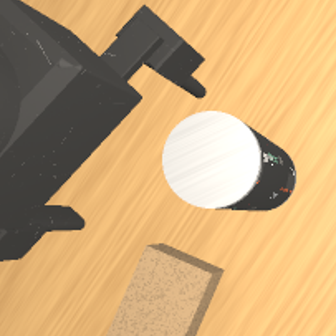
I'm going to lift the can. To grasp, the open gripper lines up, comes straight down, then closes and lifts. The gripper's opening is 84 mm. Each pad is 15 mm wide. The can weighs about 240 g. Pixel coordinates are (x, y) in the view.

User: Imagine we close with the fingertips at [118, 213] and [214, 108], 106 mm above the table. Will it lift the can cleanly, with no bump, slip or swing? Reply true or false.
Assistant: false
